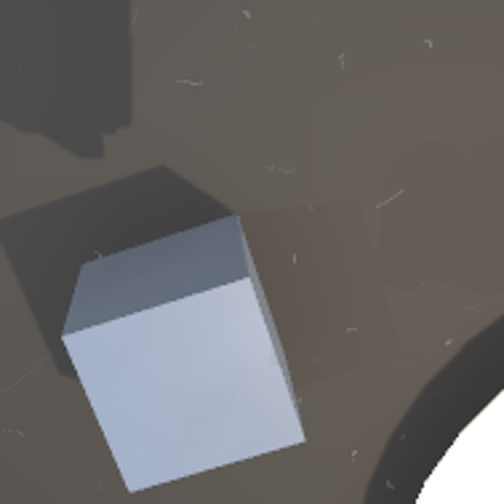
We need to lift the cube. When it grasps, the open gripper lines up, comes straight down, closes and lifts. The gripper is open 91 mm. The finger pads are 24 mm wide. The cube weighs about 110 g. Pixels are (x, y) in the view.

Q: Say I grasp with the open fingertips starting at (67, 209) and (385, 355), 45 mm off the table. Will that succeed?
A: No.
